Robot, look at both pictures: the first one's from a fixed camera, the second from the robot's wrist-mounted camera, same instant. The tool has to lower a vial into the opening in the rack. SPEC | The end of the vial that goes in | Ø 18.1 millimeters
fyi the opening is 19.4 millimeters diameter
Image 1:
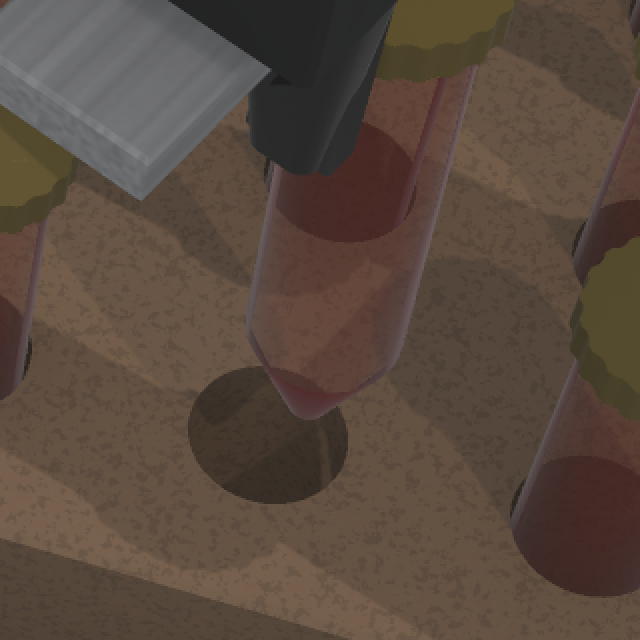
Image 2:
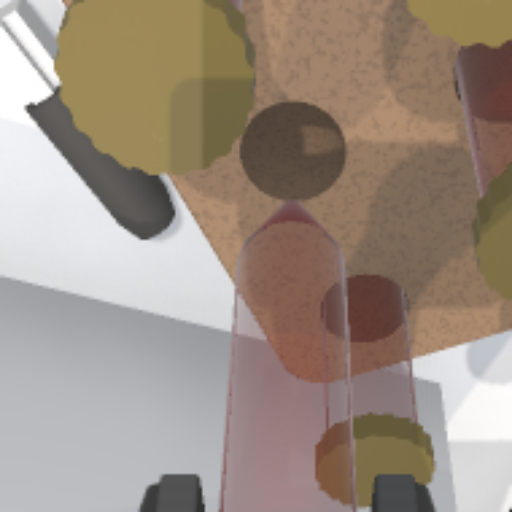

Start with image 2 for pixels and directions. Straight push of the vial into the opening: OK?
Not yet. Move the vial 3.8 mm nearer to the camera. Then slide it straight in.
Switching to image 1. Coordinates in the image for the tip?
(307, 403)
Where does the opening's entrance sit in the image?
(268, 434)
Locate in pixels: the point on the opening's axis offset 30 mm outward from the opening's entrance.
(306, 297)
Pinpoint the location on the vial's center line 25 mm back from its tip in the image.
(334, 282)
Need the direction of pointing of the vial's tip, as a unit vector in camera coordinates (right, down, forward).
[-0.02, 0.55, 0.83]
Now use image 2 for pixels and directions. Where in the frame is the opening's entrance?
(293, 154)
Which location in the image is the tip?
(291, 211)
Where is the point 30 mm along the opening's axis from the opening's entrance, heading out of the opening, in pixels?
(292, 262)
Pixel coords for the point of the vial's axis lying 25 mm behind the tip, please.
(290, 303)
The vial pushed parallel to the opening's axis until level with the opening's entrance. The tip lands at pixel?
(292, 173)
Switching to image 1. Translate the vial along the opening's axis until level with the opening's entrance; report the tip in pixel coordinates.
(292, 453)
